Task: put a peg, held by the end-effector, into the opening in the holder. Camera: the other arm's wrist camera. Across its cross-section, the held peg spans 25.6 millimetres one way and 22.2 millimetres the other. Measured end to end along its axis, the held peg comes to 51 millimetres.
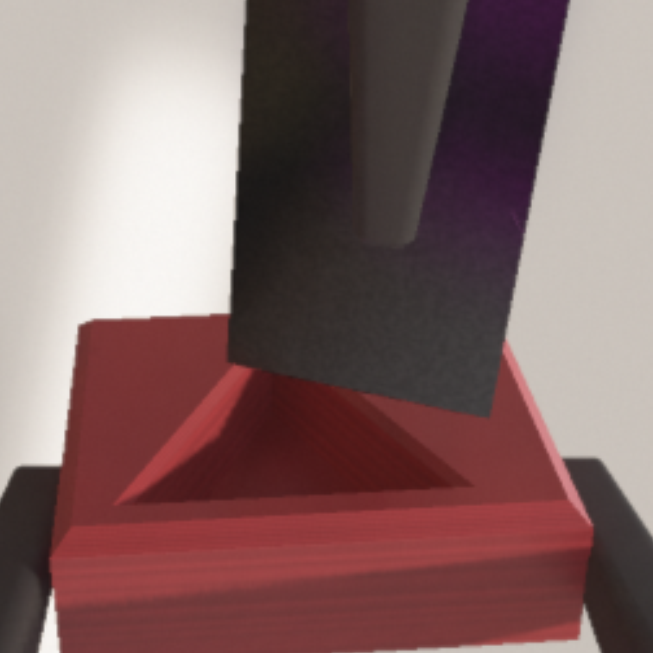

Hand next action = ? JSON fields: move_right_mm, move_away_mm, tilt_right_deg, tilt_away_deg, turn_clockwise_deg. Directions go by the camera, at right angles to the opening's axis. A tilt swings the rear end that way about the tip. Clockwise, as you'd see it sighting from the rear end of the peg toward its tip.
{"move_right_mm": -8.2, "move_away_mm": -1.3, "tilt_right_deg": -4, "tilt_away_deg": 5, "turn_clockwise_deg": -18}
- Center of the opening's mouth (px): (285, 429)
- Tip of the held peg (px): (367, 352)
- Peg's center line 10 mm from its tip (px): (377, 271)
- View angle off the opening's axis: 52°
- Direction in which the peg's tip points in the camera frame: [-0.05, 0.88, 0.48]
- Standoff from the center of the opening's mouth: 9.0 mm
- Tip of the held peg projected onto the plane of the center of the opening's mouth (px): (364, 424)
